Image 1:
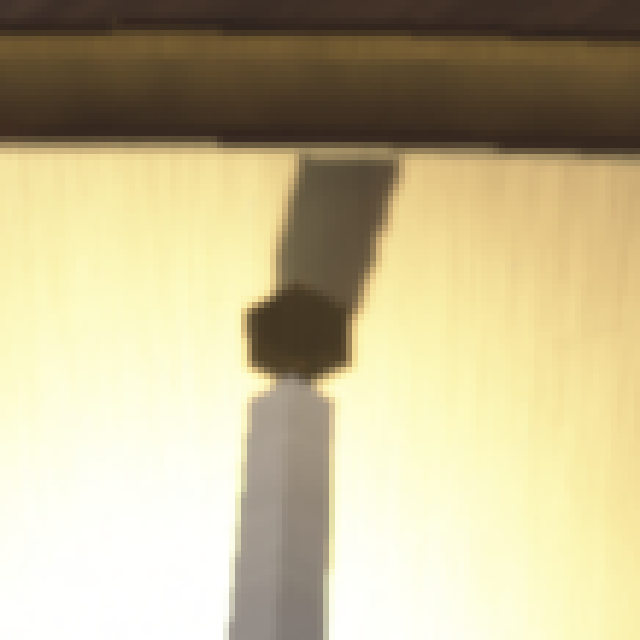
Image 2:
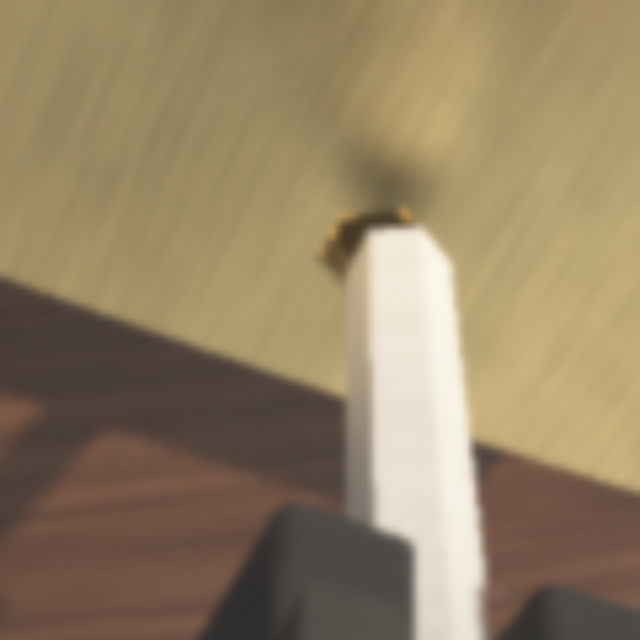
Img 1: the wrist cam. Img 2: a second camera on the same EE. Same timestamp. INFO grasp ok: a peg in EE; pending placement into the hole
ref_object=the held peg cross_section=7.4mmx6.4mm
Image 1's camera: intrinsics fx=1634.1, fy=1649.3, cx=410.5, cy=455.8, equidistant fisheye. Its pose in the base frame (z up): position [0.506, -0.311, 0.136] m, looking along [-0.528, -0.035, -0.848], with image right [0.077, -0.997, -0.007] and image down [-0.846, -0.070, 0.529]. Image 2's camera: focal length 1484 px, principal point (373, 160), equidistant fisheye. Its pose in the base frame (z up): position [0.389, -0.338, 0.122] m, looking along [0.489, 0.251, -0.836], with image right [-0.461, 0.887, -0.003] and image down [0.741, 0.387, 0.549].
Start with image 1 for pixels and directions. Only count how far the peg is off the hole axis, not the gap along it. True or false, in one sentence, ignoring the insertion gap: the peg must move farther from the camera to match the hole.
False, it must not move farther from the camera.
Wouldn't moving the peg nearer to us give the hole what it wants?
Yes
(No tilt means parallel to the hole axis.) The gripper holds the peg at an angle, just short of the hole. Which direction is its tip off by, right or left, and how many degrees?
Left, 3 degrees
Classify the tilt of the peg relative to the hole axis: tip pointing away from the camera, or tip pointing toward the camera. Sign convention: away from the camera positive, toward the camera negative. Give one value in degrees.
-6
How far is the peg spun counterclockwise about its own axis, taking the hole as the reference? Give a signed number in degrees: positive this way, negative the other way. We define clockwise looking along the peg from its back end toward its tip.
-1
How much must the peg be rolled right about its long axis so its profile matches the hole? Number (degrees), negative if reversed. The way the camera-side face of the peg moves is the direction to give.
-1
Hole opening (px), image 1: (298, 340)
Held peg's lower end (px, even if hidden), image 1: (291, 415)
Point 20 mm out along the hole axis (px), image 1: (277, 492)
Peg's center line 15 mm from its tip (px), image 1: (283, 556)
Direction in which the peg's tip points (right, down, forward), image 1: [-0.02, -0.62, 0.79]
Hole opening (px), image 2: (376, 256)
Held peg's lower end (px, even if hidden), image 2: (398, 264)
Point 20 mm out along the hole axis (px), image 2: (376, 437)
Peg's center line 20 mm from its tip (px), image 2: (407, 431)
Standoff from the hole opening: 5.0 mm
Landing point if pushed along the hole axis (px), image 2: (397, 225)
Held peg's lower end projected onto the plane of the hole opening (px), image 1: (296, 380)
